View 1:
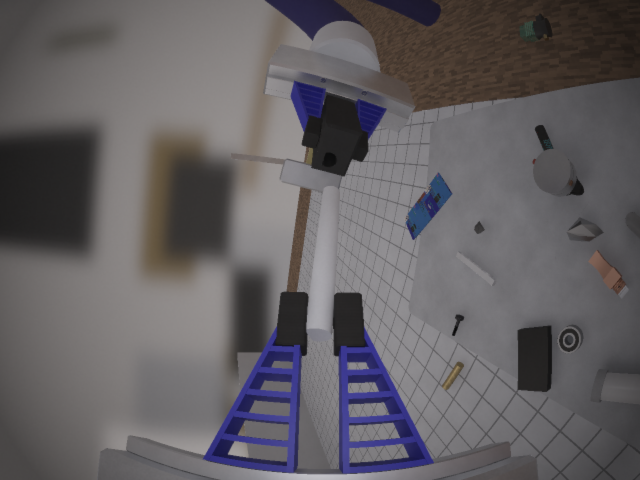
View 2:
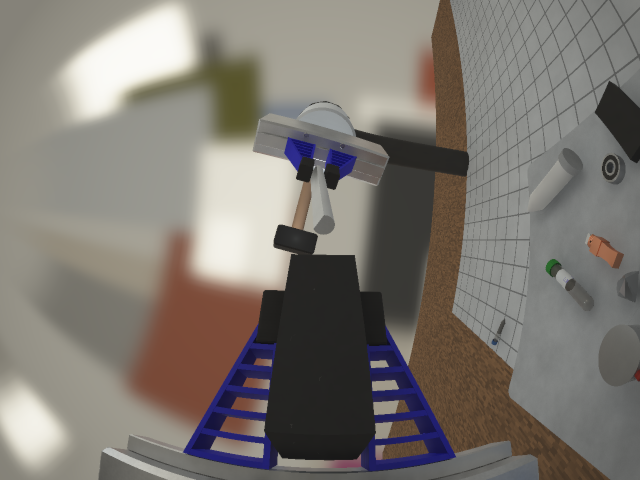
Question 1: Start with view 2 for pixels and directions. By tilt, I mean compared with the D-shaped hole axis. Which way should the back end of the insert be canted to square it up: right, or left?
It should be canted right.
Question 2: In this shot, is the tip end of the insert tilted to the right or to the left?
It's tilted to the right.
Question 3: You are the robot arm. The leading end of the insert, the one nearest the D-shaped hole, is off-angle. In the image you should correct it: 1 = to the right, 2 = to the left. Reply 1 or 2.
2
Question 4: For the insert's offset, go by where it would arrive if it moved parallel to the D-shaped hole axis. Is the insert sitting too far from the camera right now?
No
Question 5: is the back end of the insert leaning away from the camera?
yes
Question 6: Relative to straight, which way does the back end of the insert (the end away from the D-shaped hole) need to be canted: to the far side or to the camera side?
Camera side
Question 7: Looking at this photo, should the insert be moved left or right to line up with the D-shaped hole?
It should be moved left.
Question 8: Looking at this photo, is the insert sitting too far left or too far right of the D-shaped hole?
It's sitting too far right.
